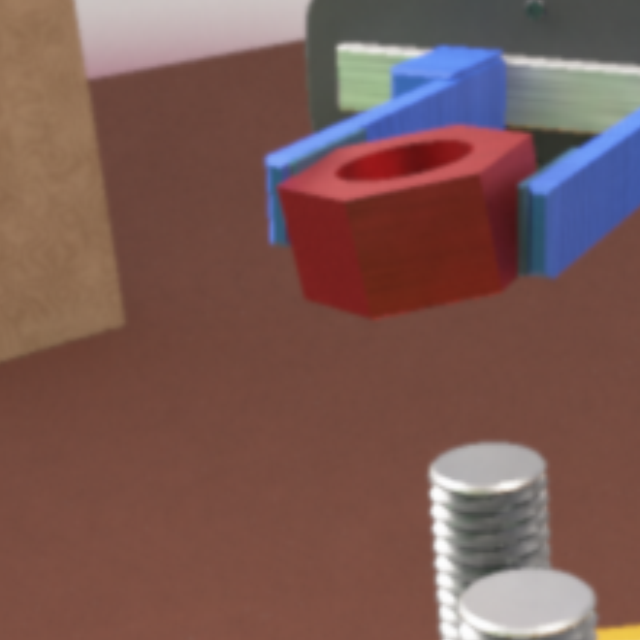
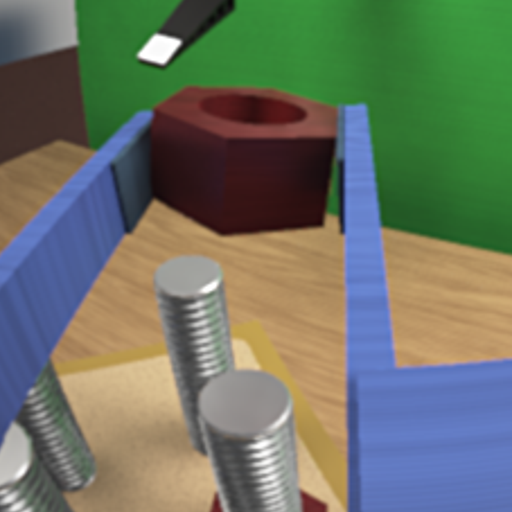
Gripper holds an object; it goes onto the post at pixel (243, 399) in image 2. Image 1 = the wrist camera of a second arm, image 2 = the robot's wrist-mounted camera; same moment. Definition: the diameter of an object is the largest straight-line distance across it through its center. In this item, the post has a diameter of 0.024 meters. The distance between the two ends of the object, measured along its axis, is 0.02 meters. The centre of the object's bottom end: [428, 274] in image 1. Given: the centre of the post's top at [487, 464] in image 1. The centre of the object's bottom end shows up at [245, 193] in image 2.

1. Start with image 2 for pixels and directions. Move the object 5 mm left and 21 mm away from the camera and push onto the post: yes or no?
No. That move goes the wrong way. Swing the object's top 8° left, pivoting on its lower end. Move the object 5 mm left and 21 mm towards the camera. Then slide it straight on.

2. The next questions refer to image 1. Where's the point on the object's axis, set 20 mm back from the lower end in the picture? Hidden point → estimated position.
[404, 162]

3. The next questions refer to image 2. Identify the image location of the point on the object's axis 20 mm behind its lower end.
[252, 110]

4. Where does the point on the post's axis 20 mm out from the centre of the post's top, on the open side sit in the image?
[235, 339]

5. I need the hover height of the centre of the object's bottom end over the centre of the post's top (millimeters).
45 mm

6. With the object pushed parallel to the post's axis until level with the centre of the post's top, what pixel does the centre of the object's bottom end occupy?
[257, 341]

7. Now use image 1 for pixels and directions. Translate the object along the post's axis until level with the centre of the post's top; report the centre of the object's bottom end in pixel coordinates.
[444, 508]
